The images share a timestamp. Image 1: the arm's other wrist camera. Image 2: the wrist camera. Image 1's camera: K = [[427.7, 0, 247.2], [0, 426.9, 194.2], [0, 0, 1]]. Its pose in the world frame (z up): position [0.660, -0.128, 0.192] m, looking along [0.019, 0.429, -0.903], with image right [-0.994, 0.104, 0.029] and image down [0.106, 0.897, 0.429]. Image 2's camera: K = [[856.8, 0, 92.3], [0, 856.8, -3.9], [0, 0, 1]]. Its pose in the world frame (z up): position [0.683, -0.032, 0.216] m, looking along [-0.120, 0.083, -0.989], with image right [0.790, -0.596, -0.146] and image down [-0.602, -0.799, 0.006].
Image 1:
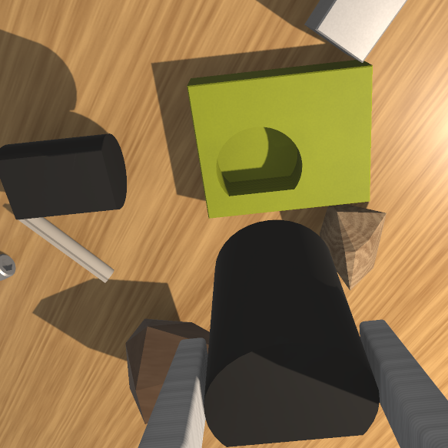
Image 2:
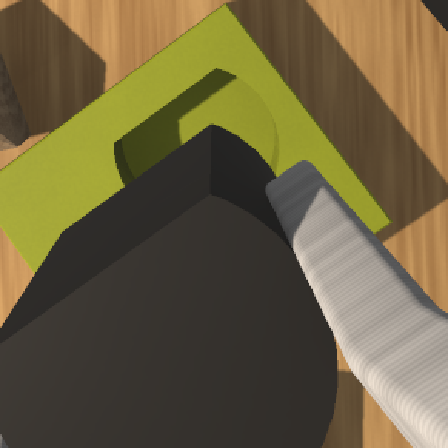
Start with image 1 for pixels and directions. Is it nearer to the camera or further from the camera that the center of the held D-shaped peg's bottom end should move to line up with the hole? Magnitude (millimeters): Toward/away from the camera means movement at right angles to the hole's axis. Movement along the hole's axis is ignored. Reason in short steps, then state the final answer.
Leading end at (273, 271), hole at (259, 168)
Gap along the axis ≈ 74.5 mm
Pushed straight in, it lands at (259, 171)
Its miss has a component of 2.9 px further from the camera
Scale that way ≈ 2.1 px/mm
Offset = 2.9 / 2.1 = 1.4 mm
Answer: nearer, 1.4 mm
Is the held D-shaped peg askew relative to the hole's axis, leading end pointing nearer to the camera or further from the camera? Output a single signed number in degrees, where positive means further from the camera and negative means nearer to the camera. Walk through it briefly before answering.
If it were straight, the held D-shaped peg would be seen about 36° from end-on
It's seen about 36° from end-on
Its tail end leans 36 - 36 = 0°
Answer: 0
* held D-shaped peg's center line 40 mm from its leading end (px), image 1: (289, 390)
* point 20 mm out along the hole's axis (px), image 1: (261, 187)
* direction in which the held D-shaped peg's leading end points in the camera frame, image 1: [-0.02, -0.43, 0.90]
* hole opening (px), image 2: (195, 147)
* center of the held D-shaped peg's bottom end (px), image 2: (175, 232)
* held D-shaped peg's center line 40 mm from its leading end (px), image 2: (157, 343)
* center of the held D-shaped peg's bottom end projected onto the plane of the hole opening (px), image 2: (191, 142)
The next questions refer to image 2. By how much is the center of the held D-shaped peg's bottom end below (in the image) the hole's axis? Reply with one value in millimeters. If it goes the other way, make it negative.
-1.1
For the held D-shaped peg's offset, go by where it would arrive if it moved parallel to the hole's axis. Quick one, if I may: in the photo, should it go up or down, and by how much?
Down, 1.1 mm
